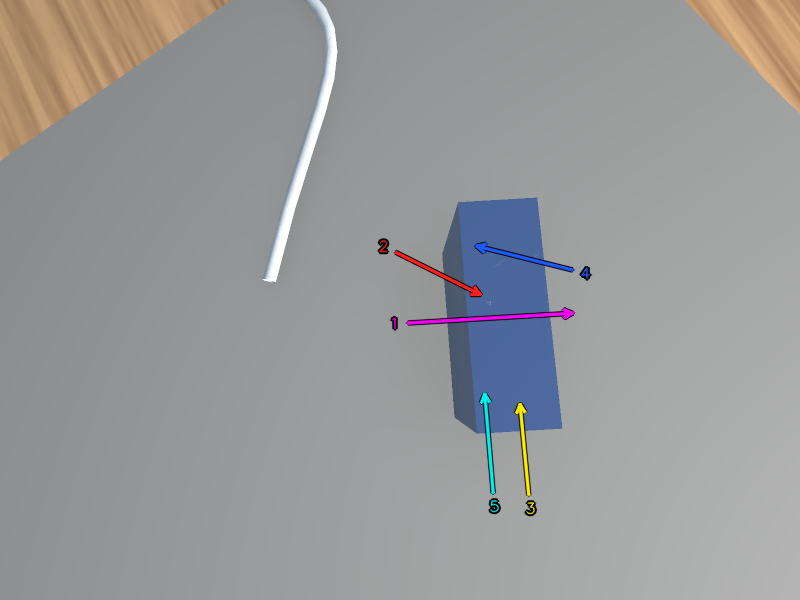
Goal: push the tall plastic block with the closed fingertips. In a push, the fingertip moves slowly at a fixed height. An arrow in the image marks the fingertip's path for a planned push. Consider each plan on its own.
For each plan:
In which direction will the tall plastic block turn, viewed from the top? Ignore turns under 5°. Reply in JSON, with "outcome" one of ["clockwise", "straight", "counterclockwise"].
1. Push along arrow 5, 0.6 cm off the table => {"outcome": "straight"}
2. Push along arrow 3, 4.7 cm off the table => {"outcome": "straight"}
